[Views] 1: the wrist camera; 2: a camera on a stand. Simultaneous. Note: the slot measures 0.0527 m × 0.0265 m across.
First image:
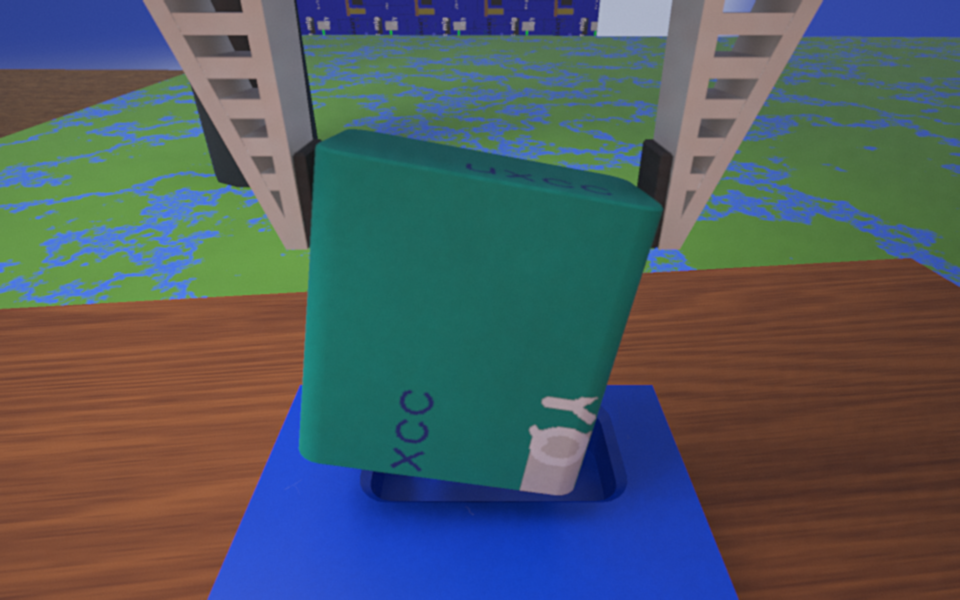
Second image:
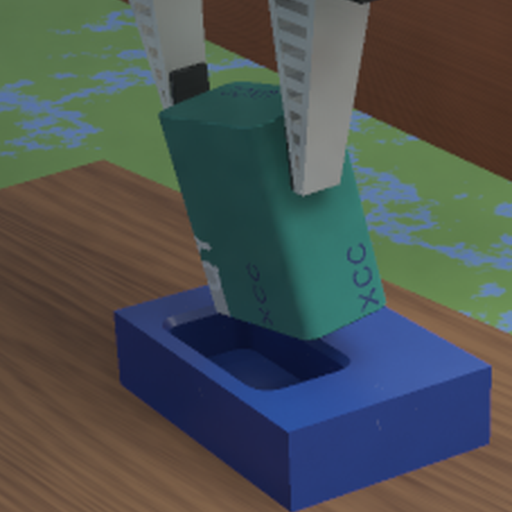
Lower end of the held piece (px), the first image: (442, 436)
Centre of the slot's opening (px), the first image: (492, 445)
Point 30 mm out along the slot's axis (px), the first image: (494, 337)
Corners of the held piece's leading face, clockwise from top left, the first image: (330, 384), (556, 416), (575, 497), (295, 460)
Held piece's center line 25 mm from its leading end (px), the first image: (462, 326)
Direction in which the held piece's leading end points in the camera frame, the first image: [-0.18, 0.90, 0.39]
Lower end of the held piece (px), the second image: (299, 307)
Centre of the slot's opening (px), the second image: (254, 342)
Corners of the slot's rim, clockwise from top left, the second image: (162, 322), (245, 298), (350, 363), (263, 390)
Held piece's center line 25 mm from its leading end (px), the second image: (274, 216)
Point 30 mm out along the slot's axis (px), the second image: (248, 235)
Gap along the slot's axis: 11.4 mm
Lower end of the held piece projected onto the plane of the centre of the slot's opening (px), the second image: (300, 347)
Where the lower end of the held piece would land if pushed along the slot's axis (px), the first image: (444, 474)
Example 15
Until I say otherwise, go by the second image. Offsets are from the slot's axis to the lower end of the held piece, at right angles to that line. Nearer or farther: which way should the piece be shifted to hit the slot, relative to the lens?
Farther
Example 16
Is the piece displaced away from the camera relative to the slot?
No
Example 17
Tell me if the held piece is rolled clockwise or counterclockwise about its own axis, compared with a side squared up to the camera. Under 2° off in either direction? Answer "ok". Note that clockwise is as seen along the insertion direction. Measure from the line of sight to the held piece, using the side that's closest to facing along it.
Counterclockwise
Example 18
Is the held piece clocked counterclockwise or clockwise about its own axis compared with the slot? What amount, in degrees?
0°
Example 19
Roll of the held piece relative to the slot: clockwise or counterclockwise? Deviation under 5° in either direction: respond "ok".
ok
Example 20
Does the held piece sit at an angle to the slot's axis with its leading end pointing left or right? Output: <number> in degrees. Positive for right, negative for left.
+13
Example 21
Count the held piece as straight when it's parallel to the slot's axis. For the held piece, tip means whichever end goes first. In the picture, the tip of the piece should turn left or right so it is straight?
left
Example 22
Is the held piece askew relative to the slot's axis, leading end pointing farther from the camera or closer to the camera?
Closer
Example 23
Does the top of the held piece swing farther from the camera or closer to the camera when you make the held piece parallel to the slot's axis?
Closer
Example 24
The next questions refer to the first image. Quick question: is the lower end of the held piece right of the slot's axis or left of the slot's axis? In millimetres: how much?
10.7 mm left
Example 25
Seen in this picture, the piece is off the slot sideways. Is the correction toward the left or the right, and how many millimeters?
Toward the right, 10.7 mm
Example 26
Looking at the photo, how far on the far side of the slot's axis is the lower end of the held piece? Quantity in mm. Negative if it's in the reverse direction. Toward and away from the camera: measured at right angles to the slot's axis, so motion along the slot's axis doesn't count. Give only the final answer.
-7.7
